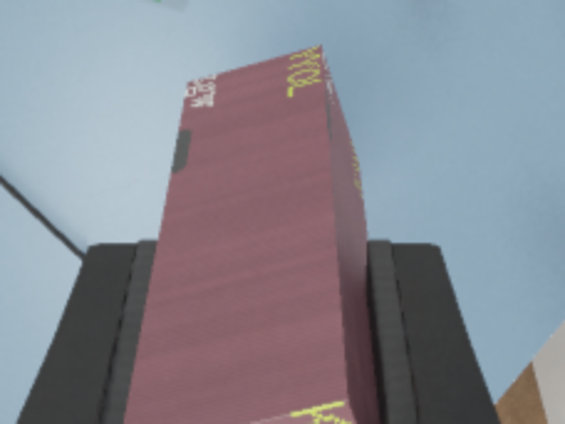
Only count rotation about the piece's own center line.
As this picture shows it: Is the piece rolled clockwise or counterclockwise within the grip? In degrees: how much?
17° counterclockwise

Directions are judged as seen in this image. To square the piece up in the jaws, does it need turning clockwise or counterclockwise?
Clockwise
